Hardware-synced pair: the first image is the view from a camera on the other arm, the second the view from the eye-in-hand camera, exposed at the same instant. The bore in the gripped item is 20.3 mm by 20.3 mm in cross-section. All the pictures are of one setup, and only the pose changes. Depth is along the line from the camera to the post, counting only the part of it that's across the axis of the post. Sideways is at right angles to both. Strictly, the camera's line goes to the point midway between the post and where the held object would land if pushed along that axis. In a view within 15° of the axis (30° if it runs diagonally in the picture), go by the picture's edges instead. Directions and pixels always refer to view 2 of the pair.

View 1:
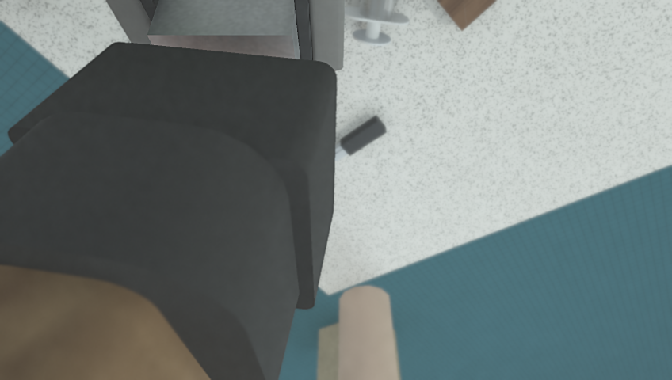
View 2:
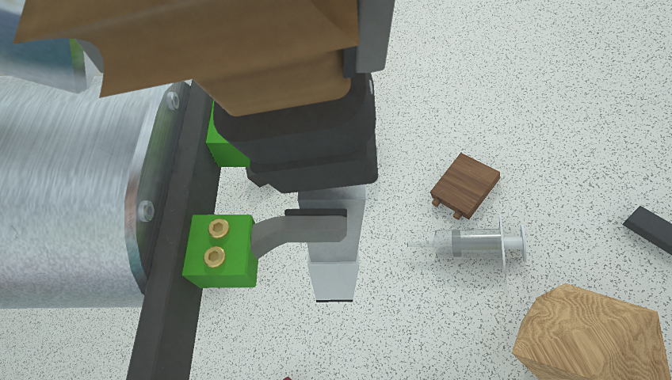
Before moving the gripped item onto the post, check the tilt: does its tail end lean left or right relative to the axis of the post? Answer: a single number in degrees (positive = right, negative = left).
-15.1

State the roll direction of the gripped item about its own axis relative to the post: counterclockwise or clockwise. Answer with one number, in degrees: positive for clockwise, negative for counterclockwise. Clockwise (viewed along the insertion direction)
0.0

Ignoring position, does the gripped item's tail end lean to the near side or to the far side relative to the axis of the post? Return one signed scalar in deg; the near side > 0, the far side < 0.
8.7

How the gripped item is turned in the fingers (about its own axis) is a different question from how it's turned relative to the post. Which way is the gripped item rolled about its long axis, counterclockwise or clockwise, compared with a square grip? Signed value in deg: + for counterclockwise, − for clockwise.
1.2

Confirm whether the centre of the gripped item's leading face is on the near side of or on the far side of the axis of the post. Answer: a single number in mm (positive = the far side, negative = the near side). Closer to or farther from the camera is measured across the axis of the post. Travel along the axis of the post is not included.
2

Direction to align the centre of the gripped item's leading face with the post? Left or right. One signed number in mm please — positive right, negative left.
1

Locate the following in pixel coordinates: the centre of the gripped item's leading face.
[325, 141]

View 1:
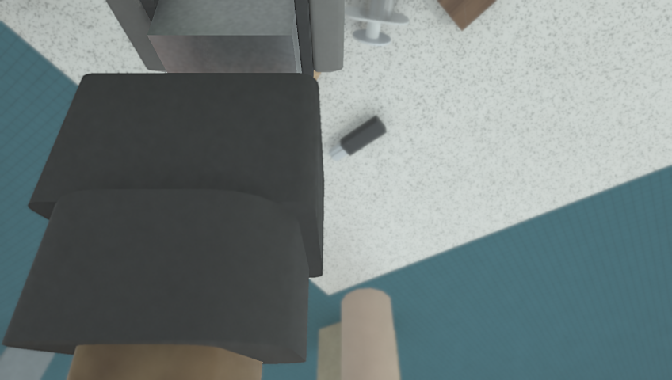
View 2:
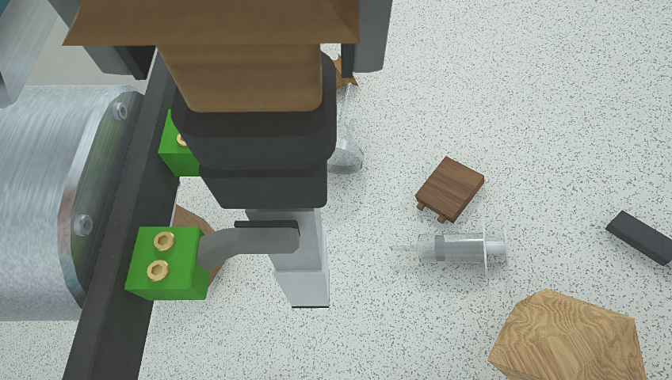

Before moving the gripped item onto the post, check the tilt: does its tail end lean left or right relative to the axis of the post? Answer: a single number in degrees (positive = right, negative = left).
0.0

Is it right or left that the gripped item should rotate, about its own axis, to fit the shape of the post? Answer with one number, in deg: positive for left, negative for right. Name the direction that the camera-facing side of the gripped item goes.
0.0

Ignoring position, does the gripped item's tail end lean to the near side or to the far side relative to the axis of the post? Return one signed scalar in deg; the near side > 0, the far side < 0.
0.0

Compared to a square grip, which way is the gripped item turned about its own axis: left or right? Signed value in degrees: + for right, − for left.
0.0

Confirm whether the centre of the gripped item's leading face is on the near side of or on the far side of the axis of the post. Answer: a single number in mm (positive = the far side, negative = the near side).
0

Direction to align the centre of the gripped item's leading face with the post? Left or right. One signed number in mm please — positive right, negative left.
0

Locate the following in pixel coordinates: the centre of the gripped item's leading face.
[276, 162]

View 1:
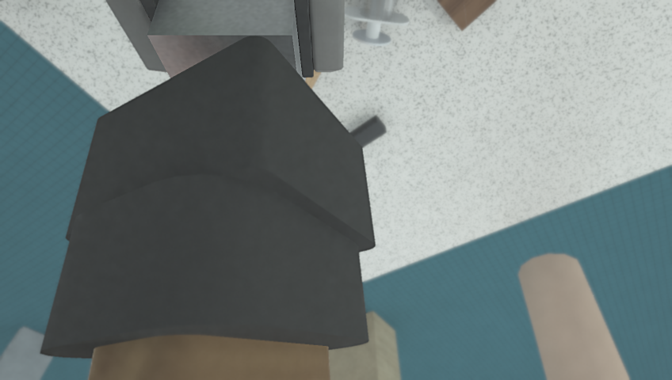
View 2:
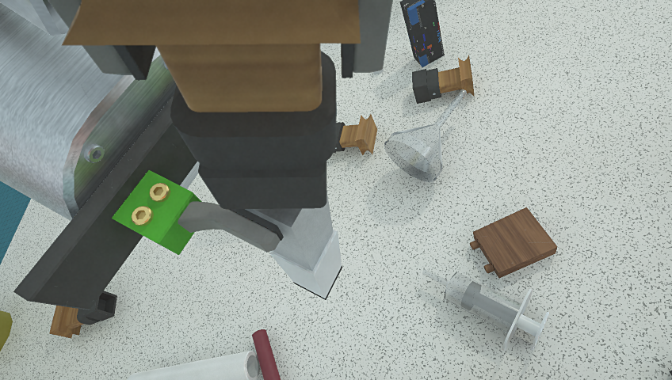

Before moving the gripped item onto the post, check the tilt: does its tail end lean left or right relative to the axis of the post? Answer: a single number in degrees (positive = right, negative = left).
3.6

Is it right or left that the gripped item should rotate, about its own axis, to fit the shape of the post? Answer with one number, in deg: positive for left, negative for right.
27.7

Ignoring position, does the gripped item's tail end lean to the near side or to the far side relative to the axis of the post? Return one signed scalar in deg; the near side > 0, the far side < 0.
-2.9

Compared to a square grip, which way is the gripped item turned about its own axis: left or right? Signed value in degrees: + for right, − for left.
0.0

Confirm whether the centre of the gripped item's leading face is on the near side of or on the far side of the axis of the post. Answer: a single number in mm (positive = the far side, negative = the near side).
1

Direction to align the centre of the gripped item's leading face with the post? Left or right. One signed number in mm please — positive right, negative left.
-2

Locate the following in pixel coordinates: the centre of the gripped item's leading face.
[276, 162]
